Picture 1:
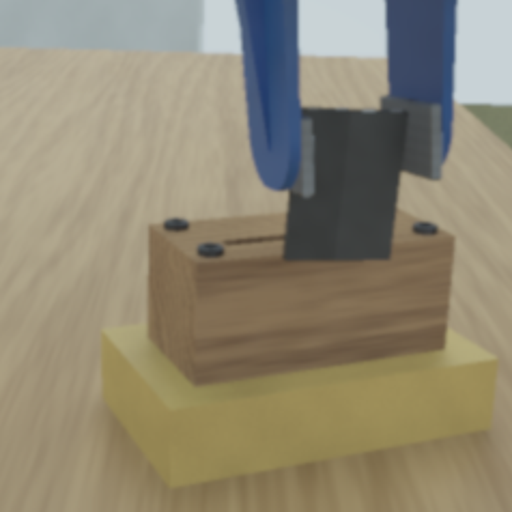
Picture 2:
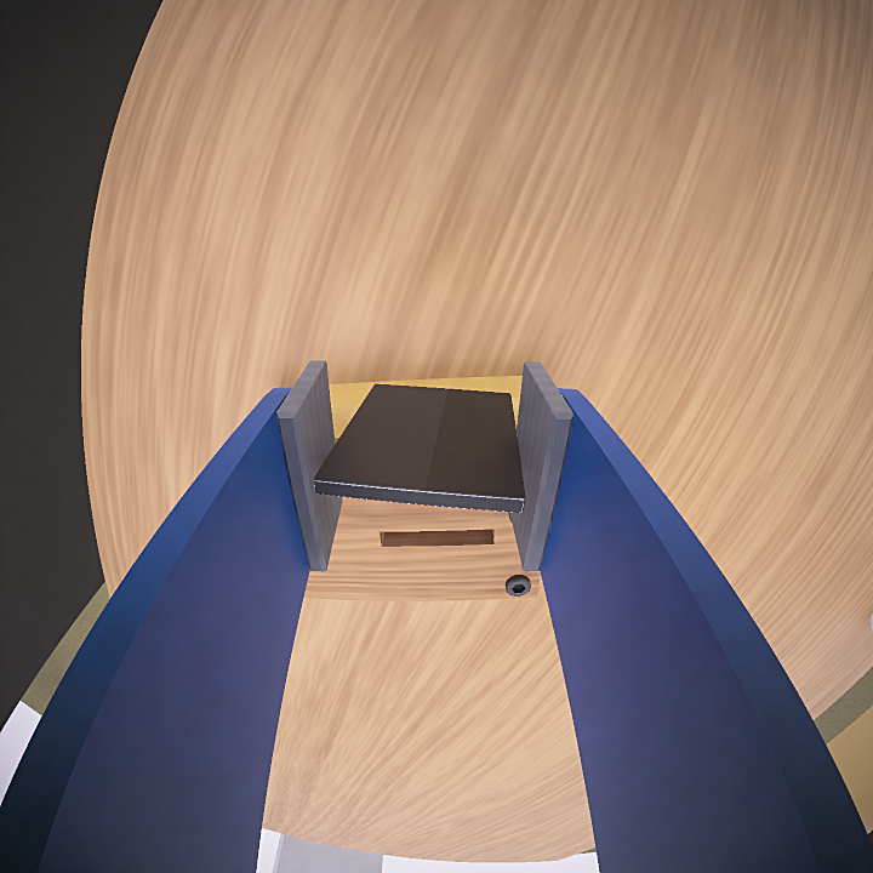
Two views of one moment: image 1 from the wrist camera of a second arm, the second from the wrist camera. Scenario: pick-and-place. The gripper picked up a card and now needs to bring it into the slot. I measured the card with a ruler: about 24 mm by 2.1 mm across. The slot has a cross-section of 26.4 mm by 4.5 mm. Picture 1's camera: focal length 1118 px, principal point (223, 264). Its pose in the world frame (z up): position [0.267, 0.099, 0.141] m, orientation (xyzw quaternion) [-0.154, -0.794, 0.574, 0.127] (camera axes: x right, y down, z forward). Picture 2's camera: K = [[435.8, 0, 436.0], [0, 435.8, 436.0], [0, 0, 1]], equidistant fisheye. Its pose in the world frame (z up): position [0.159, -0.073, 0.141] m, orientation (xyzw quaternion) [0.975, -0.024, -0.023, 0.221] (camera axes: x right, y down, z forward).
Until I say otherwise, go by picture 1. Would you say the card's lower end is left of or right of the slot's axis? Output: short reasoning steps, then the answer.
Leading end at (336, 259), slot at (273, 238)
Gap along the axis ≈ 6.2 mm
Pushed straight in, it lands at (335, 287)
Its miss has a component of 63.3 px right
Scale that way ≈ 4.39 px/mm
Offset = 63.3 / 4.39 = 14.4 mm
Final answer: Right
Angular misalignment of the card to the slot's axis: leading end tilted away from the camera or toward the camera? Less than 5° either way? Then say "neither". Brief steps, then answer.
If it were straight, the card would be seen about 72° from end-on
It's seen about 75° from end-on
Its back end leans 75 - 72 = 3° away from the camera, so its leading end points toward the camera
Final answer: neither
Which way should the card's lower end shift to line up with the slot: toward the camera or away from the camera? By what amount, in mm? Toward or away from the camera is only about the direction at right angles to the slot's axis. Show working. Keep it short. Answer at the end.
Picture 1: leading end at (336, 259), slot at (273, 238)
Picture 2: leading end at (442, 393), slot at (436, 538)
Let g be the gap along the axis, d the offset away from picture 1's camera, and s the offset to the right in picture 1
s ≈ 14.4 mm
In picture 1 it looks -4.0 mm out along the axis: 0.96 g + 0.29 d - 0.01 s = -4.0
In picture 2 it looks -25.1 mm out along the axis: 0.63 g + 0.72 d - 0.29 s = -25.1
Solving: g = 6.5 mm, d = -34.7 mm
Final answer: 34.7 mm away
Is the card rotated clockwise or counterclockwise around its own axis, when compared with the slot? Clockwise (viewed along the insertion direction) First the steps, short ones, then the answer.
Across its leading end, its midline runs from (283, 260) to (388, 259)
Matched to the slot, that would run from (285, 261) to (385, 258)
So it's rolled about 5° clockwise
Final answer: Clockwise
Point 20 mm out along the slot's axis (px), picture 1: (277, 157)
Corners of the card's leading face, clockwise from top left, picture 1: (282, 258), (386, 258), (390, 260), (285, 261)
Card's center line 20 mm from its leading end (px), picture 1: (347, 166)
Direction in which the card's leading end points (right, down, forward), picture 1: [-0.08, 0.96, 0.27]
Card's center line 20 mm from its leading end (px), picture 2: (428, 446)
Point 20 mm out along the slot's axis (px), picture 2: (433, 602)
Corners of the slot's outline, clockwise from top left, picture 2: (379, 531), (494, 529), (494, 544), (381, 546)
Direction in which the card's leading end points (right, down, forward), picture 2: [0.10, -0.45, 0.89]
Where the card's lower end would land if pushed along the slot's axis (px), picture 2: (442, 382)
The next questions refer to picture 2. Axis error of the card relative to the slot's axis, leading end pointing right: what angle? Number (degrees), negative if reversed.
+4
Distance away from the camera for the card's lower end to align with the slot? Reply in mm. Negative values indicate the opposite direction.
+37.4
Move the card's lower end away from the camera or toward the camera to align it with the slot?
Away
